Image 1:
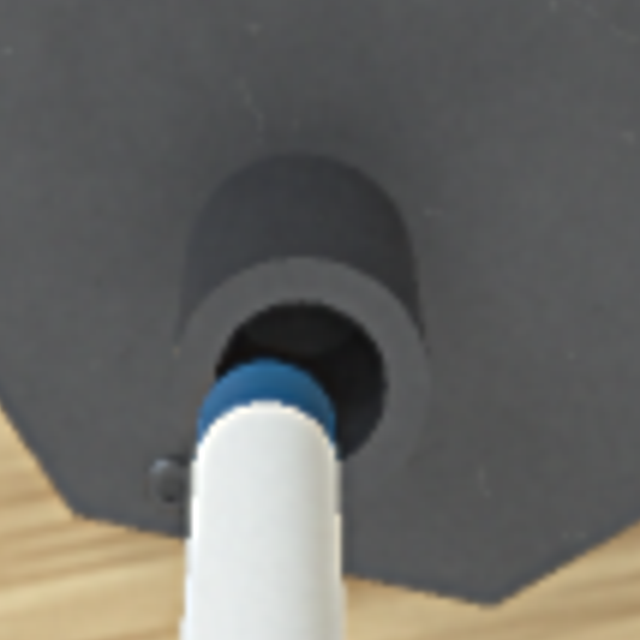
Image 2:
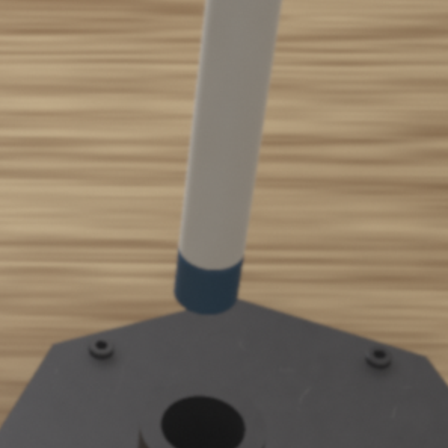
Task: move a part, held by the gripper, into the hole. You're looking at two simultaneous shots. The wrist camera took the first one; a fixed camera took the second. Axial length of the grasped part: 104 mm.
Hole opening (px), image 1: (300, 387)
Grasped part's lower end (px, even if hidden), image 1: (266, 425)
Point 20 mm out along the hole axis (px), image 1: (301, 464)
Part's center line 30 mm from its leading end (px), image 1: (264, 572)
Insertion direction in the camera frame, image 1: [0.00, -0.48, 0.88]
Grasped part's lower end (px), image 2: (205, 297)
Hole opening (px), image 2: (203, 426)
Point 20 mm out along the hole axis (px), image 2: (215, 338)
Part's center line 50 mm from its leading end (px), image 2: (240, 26)
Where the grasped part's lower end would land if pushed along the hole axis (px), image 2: (191, 405)
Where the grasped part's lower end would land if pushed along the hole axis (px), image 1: (268, 334)
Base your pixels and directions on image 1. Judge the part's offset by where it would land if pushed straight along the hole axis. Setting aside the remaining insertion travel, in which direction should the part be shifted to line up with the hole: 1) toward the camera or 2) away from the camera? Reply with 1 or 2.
2
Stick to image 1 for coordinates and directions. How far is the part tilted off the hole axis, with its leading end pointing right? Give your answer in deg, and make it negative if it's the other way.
0
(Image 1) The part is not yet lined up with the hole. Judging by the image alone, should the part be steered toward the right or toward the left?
Toward the right
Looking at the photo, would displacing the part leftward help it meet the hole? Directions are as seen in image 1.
No
